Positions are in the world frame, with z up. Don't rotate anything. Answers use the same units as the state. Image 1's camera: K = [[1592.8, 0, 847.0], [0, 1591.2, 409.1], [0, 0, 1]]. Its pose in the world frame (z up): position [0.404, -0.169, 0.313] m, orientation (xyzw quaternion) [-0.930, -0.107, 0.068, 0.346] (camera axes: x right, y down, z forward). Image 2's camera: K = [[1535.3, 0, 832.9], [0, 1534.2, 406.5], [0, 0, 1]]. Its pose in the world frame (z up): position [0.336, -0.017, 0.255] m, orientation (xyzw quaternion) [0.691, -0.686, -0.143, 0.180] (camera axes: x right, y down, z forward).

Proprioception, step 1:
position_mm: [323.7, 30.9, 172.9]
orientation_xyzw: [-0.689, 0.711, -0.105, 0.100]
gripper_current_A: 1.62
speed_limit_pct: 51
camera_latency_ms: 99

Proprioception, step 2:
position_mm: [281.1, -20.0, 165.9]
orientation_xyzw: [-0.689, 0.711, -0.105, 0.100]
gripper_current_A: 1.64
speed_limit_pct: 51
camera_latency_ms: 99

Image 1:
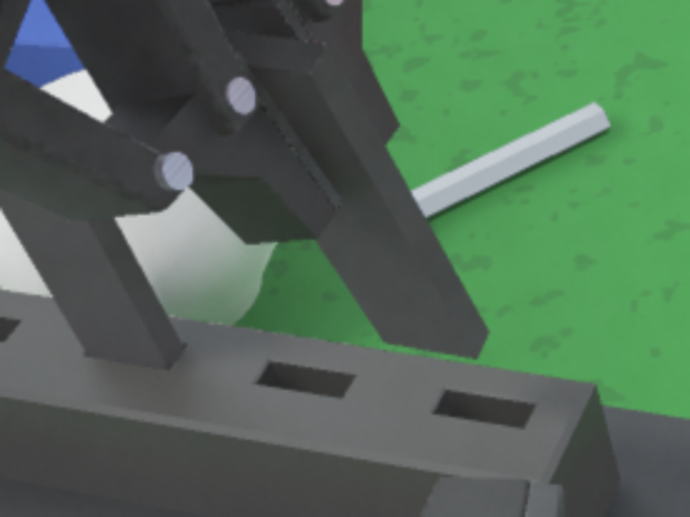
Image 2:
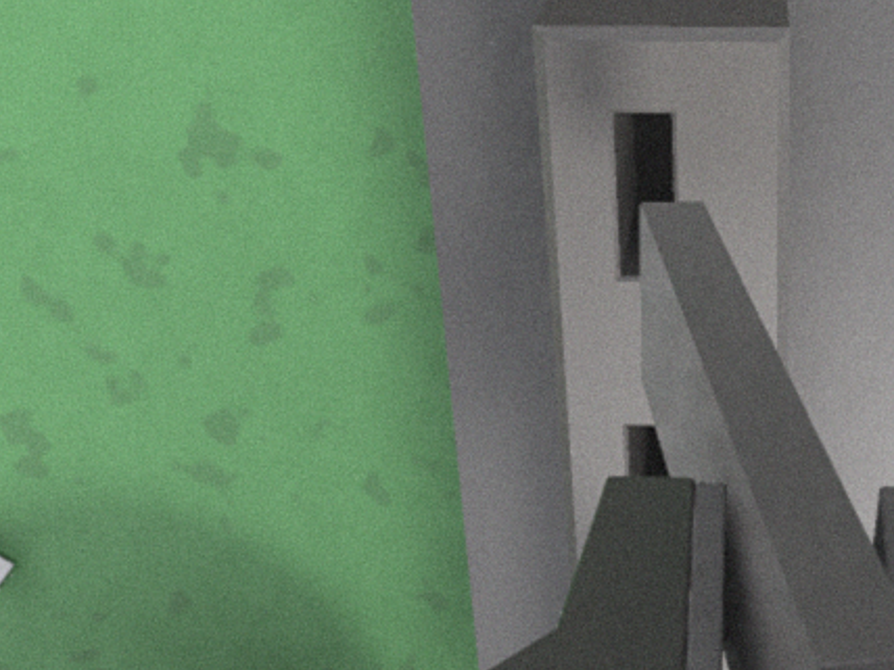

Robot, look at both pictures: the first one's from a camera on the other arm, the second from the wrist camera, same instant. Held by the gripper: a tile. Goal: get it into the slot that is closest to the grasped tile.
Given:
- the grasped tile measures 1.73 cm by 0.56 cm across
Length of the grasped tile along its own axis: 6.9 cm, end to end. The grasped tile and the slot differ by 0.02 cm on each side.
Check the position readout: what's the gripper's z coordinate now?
165.9 mm

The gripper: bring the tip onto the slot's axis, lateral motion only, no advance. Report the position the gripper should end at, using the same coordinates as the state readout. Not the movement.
[282.9, -16.4, 165.9]

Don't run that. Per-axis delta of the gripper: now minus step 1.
[-42.6, -50.9, -7.0]

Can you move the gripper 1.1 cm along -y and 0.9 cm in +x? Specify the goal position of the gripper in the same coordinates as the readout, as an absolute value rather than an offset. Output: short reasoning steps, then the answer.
Now at [281.1, -20.0, 165.9]
Move by [9.0, -11.0, 0.0]
x: 281.1 + 9.0 = 290.1
y: -20.0 - 11.0 = -31.0
z: 165.9 + 0.0 = 165.9
Answer: [290.1, -31.0, 165.9]
